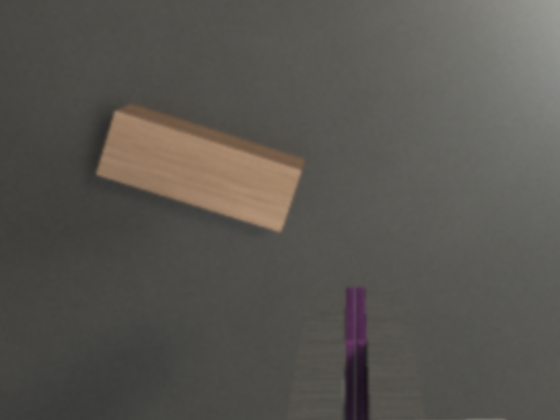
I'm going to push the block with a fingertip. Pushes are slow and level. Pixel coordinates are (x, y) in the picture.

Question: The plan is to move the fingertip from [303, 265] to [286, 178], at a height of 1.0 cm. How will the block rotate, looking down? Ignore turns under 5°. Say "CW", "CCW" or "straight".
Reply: CCW
